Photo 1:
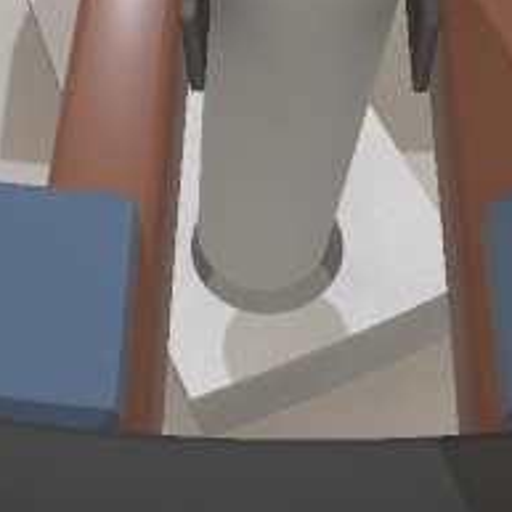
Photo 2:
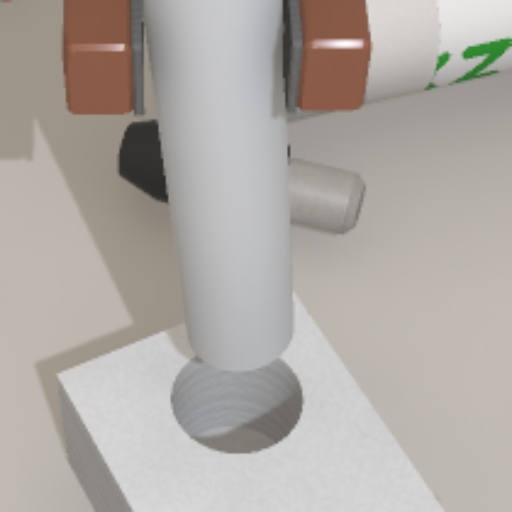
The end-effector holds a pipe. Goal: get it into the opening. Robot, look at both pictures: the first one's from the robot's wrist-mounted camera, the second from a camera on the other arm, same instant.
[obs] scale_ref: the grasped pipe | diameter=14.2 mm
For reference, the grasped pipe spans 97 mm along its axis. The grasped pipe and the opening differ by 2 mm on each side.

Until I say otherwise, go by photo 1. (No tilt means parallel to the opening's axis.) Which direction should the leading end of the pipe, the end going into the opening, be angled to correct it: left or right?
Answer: right

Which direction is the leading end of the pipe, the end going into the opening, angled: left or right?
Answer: left

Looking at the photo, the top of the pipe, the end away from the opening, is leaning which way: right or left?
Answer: right

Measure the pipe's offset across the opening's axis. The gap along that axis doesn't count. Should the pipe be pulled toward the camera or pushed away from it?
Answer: pushed
